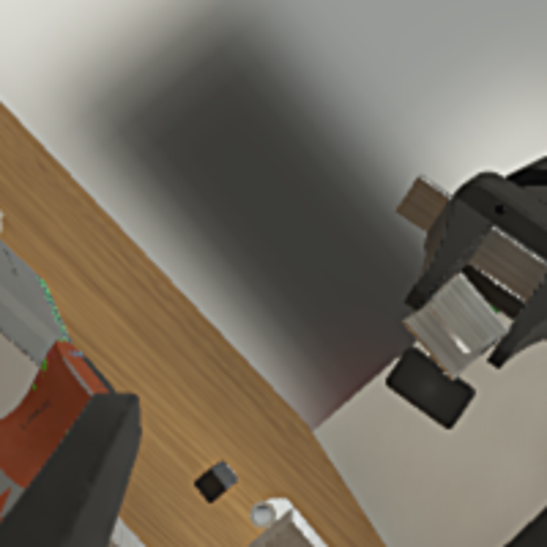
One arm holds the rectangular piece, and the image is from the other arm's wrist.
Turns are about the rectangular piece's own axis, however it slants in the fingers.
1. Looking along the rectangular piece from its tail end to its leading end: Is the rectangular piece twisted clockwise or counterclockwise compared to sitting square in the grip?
Counterclockwise
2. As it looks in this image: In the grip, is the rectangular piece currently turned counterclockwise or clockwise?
Clockwise
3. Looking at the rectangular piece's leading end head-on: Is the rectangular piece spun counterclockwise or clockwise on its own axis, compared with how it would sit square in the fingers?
Clockwise
